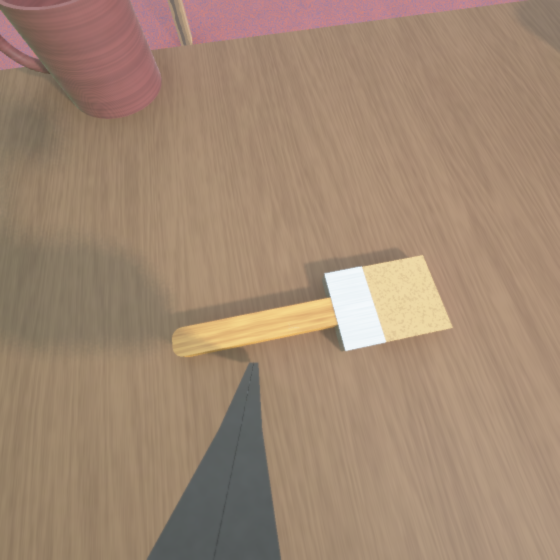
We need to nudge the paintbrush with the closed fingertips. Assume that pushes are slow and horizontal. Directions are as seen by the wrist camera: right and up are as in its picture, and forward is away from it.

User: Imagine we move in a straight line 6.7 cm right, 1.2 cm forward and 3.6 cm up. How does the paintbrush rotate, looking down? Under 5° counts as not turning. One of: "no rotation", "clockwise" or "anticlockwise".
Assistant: no rotation

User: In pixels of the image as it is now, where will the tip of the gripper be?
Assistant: [354, 307]

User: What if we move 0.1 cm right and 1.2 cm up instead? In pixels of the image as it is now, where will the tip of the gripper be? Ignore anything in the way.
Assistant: [255, 347]

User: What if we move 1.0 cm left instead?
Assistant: [237, 366]
